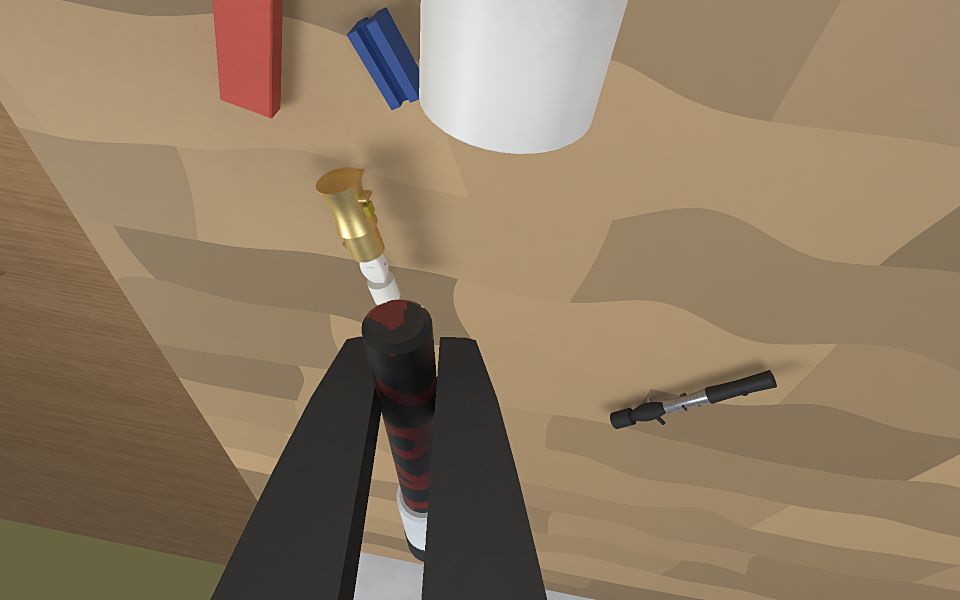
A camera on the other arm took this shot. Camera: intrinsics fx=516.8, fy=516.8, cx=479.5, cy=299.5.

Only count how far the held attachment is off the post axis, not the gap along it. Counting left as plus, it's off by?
-10.6 mm
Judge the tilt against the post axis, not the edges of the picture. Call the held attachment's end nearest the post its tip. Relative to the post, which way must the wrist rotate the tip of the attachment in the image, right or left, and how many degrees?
Right, 5 degrees
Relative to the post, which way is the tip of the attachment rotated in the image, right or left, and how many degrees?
Left, 5 degrees
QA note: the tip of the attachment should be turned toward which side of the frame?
Right
